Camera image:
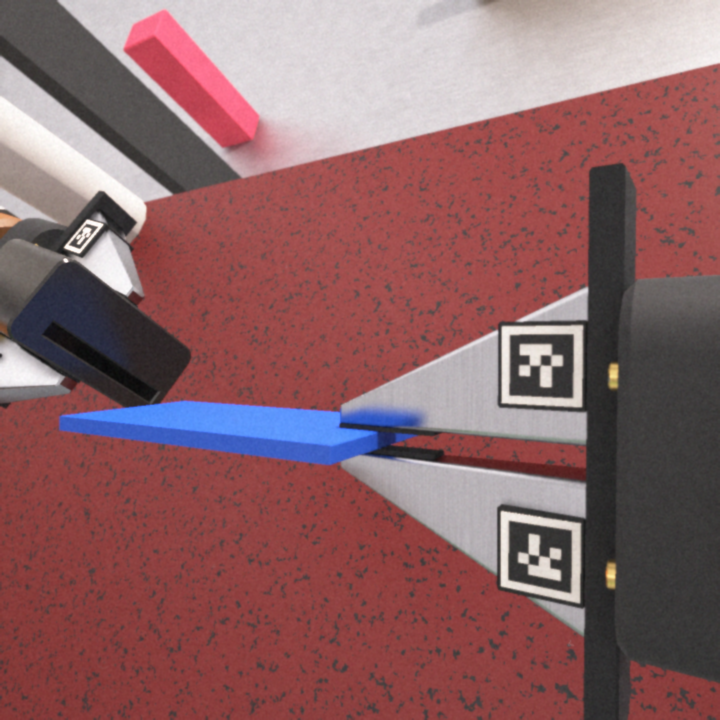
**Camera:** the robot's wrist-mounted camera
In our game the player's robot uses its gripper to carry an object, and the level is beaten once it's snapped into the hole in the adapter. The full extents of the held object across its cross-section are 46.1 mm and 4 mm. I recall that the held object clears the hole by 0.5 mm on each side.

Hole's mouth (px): (106, 366)
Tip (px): (128, 414)
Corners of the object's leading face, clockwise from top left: (58, 416), (184, 401), (184, 412), (59, 430)
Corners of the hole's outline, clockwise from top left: (53, 322), (158, 391), (150, 403), (43, 335)
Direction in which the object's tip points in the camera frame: [-0.86, -0.02, 0.51]
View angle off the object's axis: 38°
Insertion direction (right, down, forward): [-0.72, -0.27, 0.64]
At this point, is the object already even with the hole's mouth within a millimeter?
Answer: No
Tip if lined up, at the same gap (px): (141, 387)
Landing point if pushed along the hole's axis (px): (94, 390)
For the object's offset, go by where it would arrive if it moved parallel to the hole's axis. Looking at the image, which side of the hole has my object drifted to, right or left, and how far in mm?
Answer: Left, 5.4 mm
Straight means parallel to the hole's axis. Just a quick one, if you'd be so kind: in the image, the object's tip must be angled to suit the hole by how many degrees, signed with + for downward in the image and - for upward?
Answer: -11°
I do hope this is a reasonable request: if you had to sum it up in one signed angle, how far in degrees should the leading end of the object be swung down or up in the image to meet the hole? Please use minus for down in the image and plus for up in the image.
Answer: +11°
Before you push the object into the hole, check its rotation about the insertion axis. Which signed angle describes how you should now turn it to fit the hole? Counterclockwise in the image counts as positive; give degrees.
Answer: -32°
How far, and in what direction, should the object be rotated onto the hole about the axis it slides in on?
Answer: 32 degrees clockwise
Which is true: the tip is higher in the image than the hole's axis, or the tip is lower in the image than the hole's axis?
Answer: Lower
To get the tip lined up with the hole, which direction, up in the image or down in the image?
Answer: Up
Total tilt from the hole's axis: 18°
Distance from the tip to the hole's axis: 9.2 mm
